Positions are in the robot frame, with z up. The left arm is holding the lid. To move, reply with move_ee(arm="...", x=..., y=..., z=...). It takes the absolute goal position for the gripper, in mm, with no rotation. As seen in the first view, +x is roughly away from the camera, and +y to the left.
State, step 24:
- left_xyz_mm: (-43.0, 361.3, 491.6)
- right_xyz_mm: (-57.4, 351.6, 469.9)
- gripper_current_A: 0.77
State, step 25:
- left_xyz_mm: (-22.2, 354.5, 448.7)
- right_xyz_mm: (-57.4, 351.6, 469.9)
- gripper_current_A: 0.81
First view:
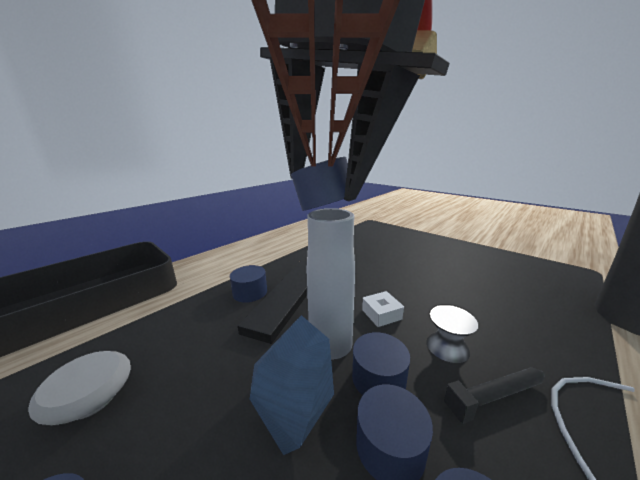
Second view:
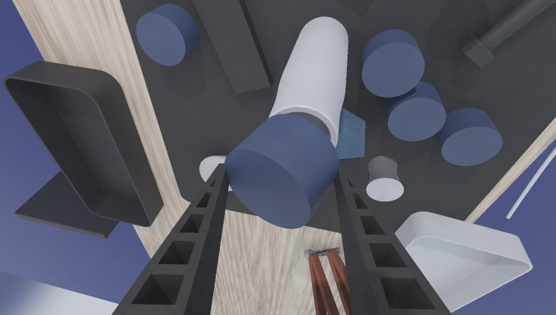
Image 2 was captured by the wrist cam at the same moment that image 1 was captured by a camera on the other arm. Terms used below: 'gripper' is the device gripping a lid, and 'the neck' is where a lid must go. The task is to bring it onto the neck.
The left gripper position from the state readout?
(-22.2, 354.5, 448.7)
